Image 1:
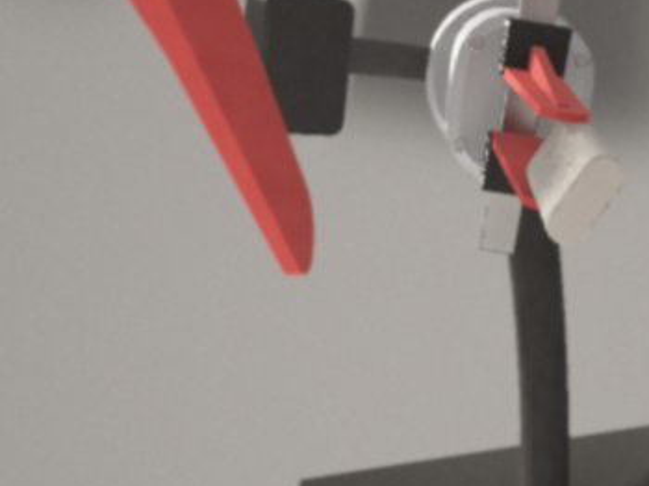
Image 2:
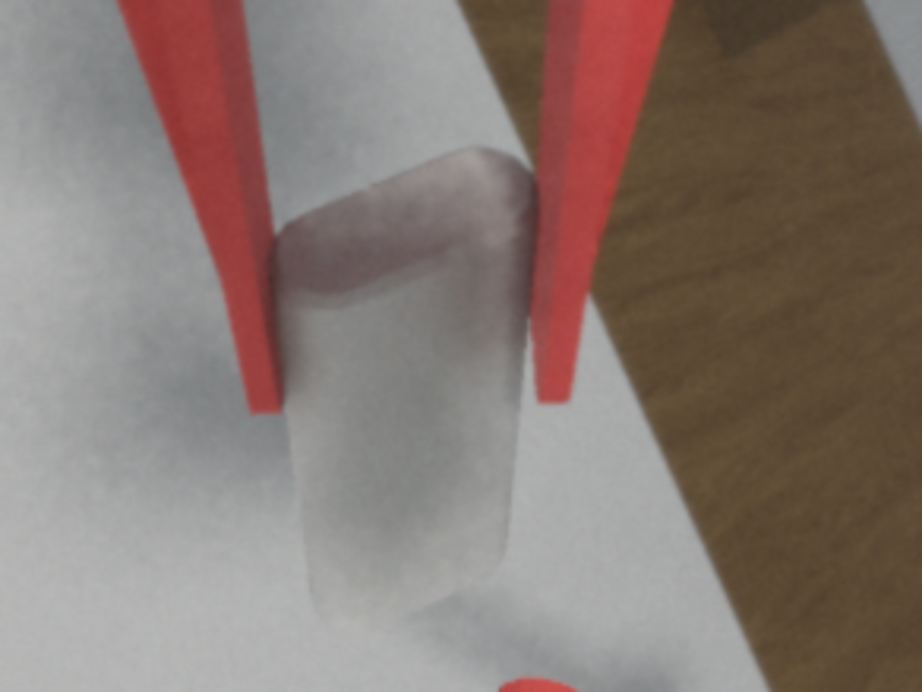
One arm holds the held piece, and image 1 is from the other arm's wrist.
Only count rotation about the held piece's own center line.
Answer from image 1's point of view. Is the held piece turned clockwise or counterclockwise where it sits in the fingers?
Clockwise
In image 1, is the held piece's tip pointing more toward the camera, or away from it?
Toward
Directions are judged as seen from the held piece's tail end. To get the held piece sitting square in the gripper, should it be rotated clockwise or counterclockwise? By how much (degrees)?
26° clockwise
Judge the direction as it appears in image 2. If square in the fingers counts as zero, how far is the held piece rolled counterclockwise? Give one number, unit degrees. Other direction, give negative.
26
